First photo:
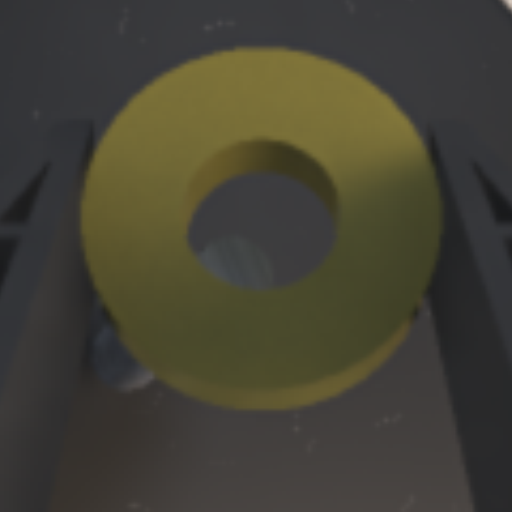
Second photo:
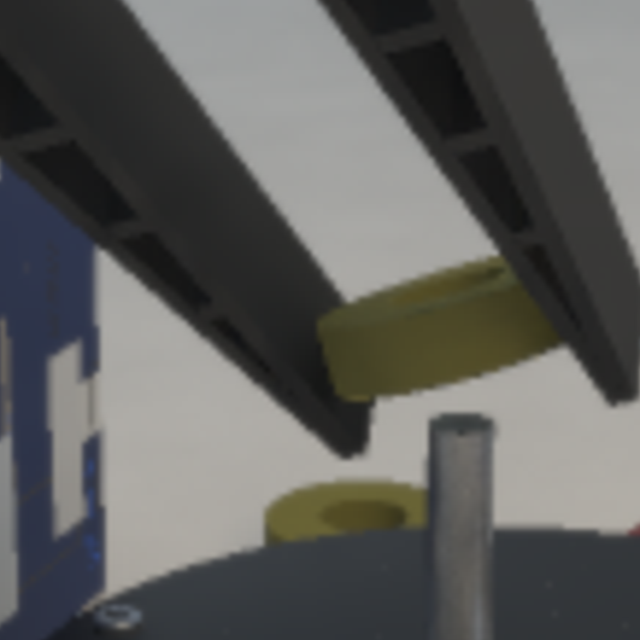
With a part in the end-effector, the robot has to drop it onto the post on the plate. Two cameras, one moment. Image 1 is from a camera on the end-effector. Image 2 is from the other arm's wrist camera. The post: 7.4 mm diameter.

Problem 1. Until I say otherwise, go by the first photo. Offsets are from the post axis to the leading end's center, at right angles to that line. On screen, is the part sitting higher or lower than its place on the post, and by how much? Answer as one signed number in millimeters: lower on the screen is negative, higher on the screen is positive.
+1.2 mm

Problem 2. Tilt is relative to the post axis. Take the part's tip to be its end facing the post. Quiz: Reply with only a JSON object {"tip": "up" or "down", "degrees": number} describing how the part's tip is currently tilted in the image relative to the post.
{"tip": "down", "degrees": 2.6}

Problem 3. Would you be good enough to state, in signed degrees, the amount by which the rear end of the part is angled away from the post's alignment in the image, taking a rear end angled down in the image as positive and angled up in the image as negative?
-2.6°

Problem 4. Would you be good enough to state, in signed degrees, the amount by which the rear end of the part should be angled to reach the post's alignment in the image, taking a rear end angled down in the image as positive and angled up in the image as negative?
+2.6°

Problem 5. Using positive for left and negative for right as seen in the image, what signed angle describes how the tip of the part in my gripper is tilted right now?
-18.8°
